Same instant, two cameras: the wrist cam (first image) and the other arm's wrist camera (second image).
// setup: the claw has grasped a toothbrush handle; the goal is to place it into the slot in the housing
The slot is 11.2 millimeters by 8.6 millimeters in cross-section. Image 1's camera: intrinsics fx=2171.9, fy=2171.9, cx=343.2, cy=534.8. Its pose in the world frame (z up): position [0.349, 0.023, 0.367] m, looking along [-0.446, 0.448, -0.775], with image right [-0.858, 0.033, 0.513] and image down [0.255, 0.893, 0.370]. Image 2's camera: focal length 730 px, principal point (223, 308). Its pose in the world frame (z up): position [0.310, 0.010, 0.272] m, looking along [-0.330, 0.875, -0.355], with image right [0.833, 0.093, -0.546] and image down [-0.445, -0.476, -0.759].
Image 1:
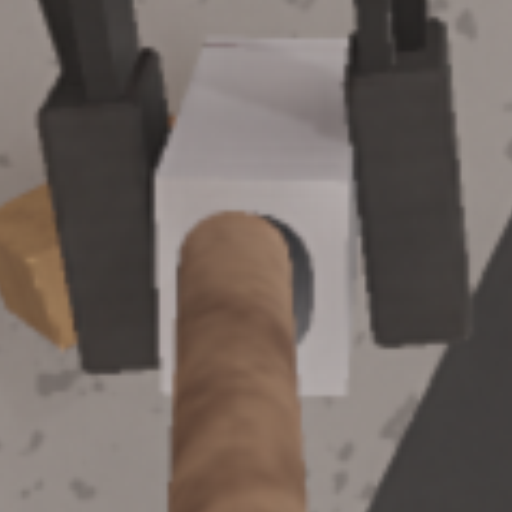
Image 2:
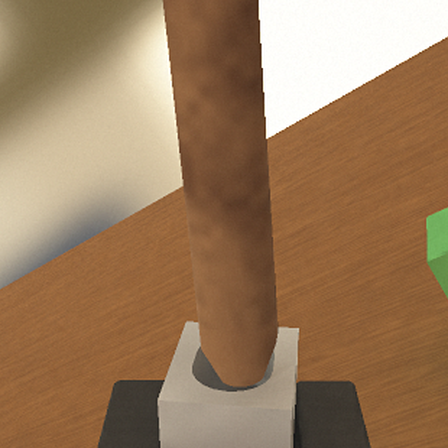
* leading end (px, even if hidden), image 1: (233, 258)
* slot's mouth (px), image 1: (252, 289)
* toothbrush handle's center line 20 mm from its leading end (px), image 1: (235, 384)
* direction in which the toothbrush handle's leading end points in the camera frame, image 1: [-0.05, -0.50, 0.87]
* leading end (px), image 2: (243, 371)
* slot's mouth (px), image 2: (233, 361)
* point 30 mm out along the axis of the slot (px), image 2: (233, 72)
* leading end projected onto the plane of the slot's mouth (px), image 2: (243, 374)
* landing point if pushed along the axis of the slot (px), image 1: (233, 256)

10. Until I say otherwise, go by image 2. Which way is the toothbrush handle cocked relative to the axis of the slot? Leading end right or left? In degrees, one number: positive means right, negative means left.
5

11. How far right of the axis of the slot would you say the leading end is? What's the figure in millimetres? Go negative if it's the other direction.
1.0

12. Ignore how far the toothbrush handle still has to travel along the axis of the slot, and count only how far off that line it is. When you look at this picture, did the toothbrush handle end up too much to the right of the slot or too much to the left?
right

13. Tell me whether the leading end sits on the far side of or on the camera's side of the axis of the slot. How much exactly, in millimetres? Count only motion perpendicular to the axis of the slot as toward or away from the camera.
2.6 mm to the camera's side

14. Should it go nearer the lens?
No

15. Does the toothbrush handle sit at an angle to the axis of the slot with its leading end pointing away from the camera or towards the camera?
towards

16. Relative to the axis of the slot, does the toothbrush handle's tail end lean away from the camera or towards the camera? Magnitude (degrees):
4 degrees away

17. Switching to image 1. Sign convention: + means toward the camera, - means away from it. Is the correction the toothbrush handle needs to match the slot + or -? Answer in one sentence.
The correction is -.

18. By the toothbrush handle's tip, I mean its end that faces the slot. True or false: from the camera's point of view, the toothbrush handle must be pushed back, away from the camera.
True
